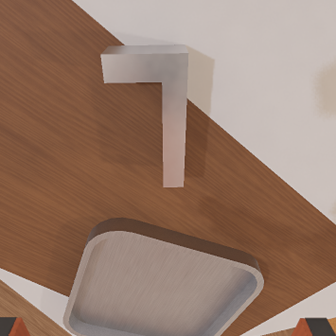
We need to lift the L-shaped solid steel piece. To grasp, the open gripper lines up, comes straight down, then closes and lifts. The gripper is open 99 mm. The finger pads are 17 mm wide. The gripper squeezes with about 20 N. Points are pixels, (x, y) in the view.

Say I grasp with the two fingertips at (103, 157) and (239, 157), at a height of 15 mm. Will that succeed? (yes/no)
yes
